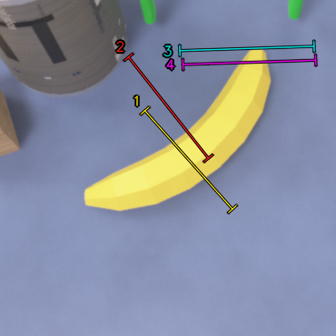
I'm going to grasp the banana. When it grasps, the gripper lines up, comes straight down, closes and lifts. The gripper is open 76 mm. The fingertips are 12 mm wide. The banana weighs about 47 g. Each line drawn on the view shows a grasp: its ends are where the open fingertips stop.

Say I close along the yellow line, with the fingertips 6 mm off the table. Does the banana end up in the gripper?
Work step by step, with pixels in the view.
Open fingertips: [144, 110] and [232, 209]
Way in: clear.
The fingers overlap it by 18 mm from their tips.
Width at the pads: 27 mm
Once gripped, the pads press on it head-on.
Weight: about 47 g
Center of mass: [196, 142], 10 mm horizontally from the middle of where it's gripped
The pads can hold that.
Answer: Yes.
